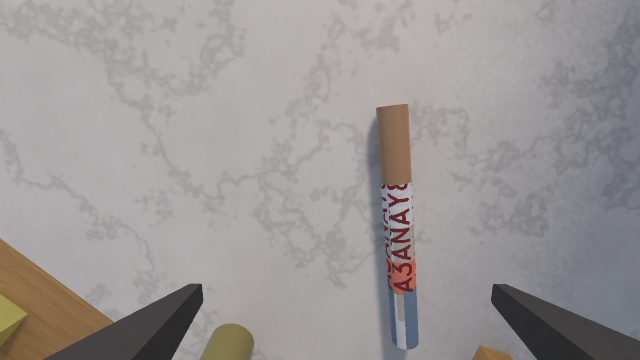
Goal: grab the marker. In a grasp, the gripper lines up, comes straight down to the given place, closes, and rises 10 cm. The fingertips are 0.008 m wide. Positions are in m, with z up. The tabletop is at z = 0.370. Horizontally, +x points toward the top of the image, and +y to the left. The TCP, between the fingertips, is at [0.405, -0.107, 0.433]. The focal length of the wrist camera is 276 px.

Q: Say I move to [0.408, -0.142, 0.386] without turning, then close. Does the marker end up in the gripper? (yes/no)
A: no

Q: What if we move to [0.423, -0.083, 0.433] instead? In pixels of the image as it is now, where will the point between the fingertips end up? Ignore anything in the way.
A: [282, 244]

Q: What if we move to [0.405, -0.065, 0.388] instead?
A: [259, 240]
